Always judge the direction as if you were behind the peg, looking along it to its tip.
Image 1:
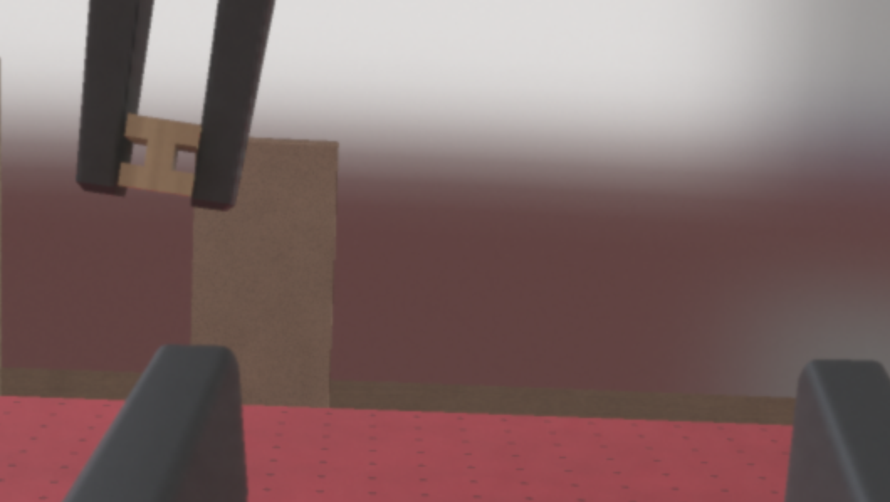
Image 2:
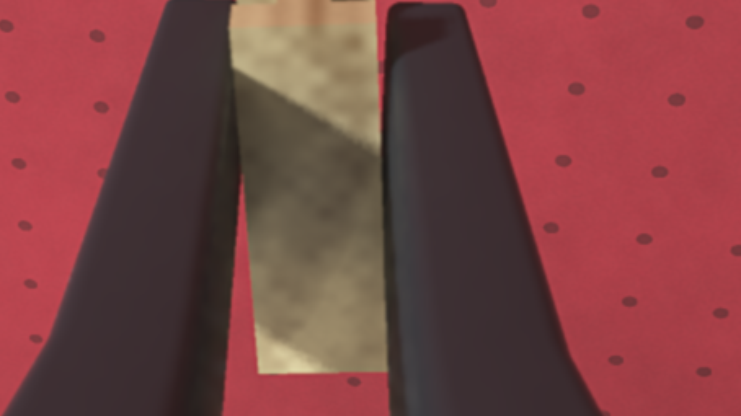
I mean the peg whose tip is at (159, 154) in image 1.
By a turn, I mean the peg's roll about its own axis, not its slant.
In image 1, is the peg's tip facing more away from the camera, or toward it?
toward
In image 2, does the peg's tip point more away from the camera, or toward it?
away
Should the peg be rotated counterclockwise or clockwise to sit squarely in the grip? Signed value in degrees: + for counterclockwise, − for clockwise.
0.0
